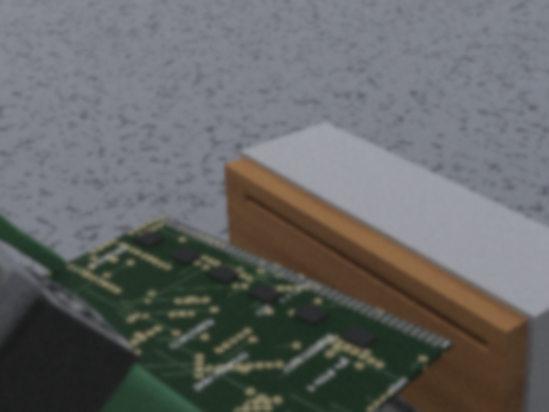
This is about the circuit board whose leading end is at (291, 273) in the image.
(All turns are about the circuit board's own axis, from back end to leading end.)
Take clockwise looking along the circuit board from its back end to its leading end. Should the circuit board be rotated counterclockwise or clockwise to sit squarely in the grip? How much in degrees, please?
0°
